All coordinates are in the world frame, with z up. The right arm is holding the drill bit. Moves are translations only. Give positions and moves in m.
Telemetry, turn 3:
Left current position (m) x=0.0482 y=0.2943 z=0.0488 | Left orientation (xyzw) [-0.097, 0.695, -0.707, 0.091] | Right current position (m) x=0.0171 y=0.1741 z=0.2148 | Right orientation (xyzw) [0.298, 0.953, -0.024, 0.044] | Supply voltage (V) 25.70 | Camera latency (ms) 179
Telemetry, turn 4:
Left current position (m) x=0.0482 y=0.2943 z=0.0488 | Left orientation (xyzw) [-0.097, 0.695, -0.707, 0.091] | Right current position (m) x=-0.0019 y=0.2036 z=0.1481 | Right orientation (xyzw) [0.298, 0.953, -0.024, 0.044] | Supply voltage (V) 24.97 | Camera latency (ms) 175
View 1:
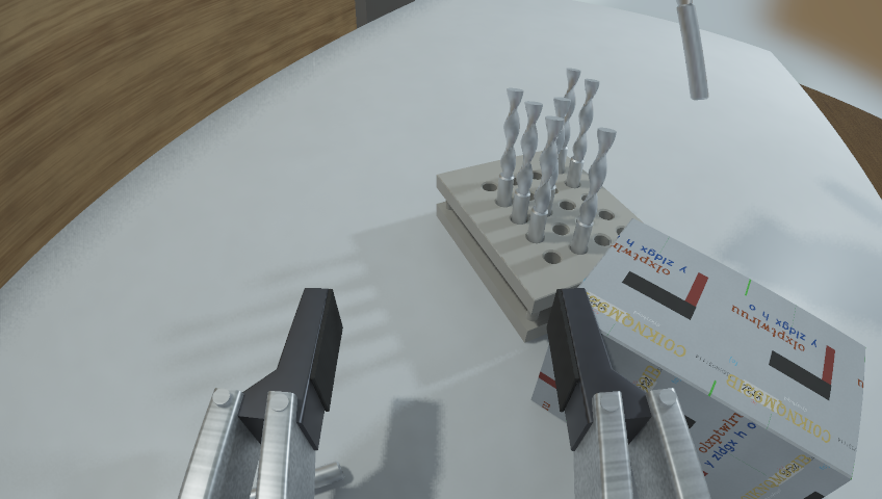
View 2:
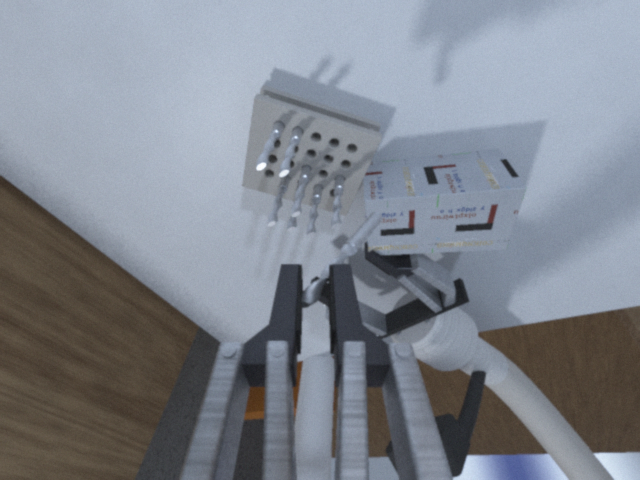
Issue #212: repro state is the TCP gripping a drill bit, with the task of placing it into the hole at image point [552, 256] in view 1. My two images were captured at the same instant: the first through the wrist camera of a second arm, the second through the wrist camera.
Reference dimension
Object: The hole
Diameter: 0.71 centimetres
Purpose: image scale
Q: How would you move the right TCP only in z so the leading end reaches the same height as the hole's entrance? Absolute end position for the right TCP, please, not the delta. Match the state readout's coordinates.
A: x=-0.0019 y=0.2036 z=0.0768
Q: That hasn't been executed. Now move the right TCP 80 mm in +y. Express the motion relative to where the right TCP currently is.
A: x=0.0000 y=0.0800 z=0.0000
